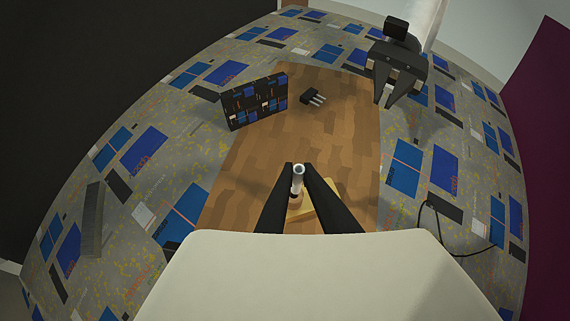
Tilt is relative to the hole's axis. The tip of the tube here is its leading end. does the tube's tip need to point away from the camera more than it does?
no
